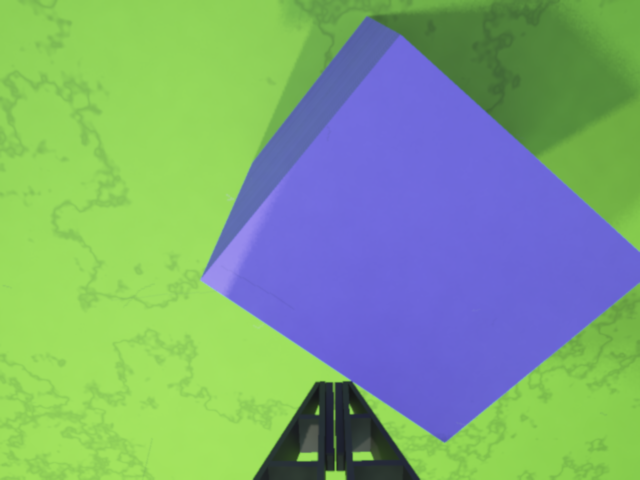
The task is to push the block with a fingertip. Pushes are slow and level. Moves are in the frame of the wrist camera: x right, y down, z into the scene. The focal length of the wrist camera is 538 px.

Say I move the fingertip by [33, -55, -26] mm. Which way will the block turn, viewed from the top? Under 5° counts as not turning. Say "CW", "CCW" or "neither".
CCW
